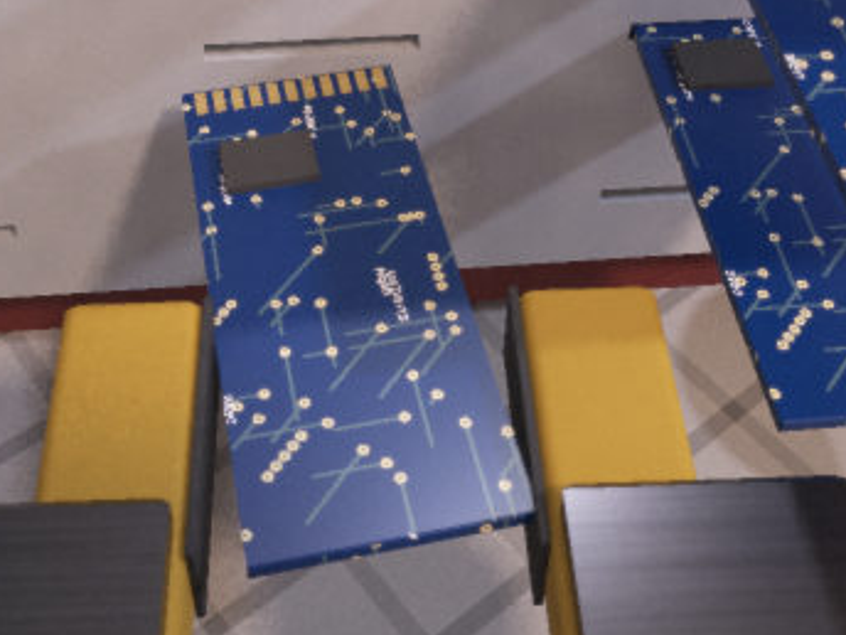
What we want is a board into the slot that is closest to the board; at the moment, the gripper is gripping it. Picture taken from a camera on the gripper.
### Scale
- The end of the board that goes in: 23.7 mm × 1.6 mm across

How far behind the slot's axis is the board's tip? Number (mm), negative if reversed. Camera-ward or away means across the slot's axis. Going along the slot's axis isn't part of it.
2.5
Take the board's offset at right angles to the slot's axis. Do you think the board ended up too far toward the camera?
No
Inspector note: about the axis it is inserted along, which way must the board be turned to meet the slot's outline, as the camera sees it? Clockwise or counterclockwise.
clockwise
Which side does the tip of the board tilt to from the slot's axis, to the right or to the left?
left
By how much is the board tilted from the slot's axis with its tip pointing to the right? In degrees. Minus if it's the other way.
-6
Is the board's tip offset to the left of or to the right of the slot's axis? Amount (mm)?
left, 3.3 mm
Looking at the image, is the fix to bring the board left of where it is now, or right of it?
The fix is to bring it right.
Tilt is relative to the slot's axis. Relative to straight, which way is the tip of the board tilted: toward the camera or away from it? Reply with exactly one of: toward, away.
away
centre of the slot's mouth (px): [313, 47]
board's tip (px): [287, 83]
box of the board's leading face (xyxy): [181, 63, 389, 104]
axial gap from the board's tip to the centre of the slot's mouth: 2.9 mm
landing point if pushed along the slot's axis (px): [285, 66]
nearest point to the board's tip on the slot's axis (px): [314, 64]
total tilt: 7 deg
